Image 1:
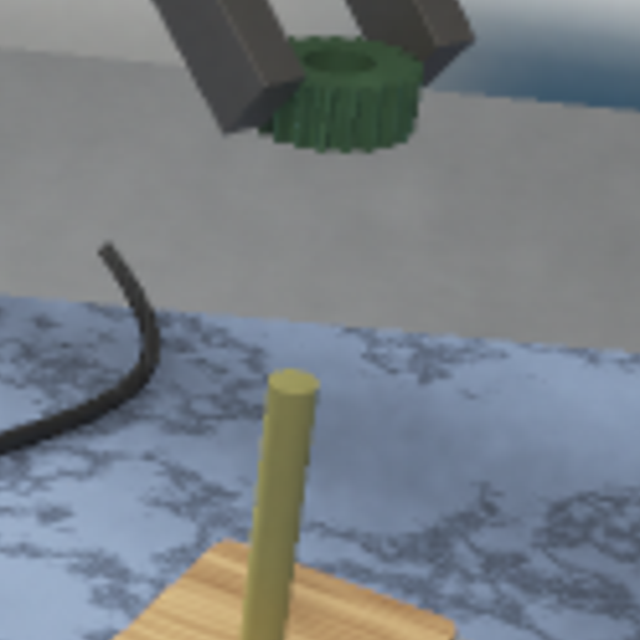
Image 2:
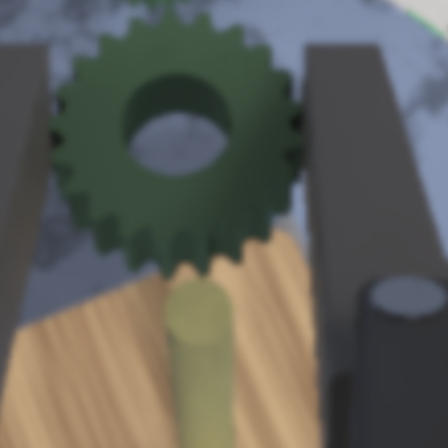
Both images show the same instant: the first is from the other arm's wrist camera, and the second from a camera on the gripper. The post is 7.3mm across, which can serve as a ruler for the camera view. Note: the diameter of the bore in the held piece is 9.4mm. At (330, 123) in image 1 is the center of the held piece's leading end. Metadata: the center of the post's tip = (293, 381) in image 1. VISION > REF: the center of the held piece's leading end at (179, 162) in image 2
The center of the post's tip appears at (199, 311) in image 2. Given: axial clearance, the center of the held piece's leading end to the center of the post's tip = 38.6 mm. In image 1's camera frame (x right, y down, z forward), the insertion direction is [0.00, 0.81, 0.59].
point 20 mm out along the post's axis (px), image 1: (309, 254)
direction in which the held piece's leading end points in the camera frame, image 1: [-0.01, 0.81, 0.59]
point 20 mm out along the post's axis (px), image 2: (194, 240)
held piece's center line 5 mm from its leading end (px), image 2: (177, 139)
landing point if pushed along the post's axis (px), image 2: (189, 311)
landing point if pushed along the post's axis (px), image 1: (298, 379)
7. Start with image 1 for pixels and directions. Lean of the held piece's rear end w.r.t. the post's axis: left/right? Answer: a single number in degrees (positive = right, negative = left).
0
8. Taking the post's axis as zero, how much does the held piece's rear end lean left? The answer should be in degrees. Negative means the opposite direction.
0
